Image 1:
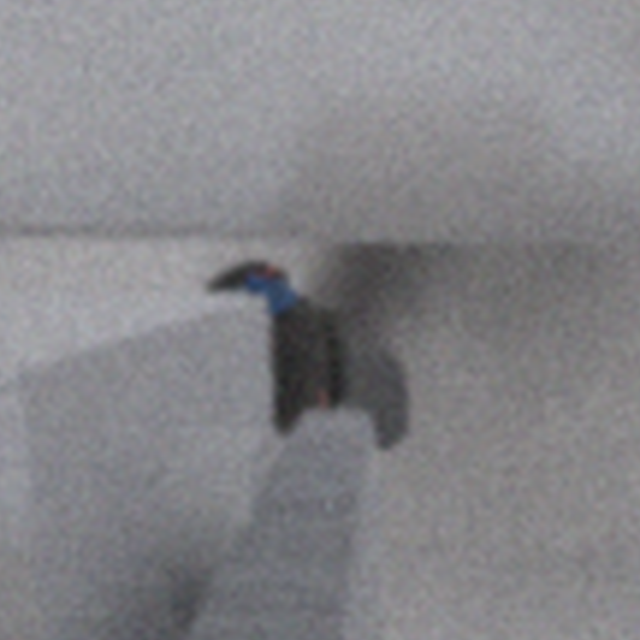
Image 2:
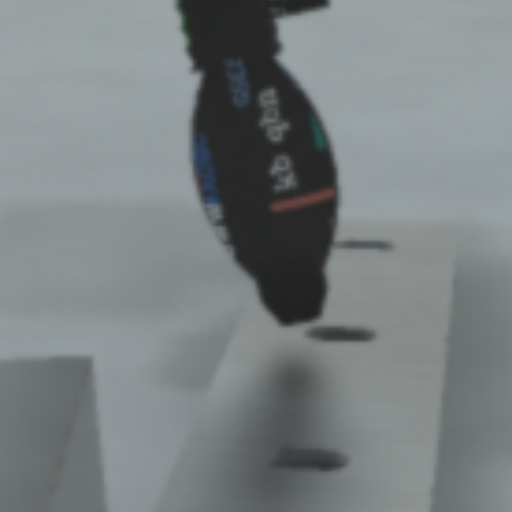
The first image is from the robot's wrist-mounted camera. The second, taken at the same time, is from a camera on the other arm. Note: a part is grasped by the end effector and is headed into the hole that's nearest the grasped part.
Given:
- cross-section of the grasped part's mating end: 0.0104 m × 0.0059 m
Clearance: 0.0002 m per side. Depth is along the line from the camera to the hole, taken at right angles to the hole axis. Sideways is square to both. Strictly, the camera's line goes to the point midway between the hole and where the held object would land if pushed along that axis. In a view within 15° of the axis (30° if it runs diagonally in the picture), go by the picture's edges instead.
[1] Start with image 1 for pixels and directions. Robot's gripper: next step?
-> Tilt the part's tail end 7° right and 11° farther from the camera, pivoting on its tip. Shift the part 6 mm right and 3 mm farther from the camera. Then push it straight in.
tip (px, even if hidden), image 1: (323, 357)
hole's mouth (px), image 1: (376, 399)
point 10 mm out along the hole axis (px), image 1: (355, 440)
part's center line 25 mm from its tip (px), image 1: (247, 396)
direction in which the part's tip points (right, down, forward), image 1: [0.00, -0.20, 0.98]
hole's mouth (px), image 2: (340, 334)
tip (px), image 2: (300, 320)
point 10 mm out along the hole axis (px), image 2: (340, 268)
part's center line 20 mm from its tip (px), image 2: (269, 189)
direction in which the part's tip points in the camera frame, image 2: [0.24, 0.96, 0.11]
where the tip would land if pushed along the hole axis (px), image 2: (300, 341)
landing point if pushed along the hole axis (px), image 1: (331, 346)
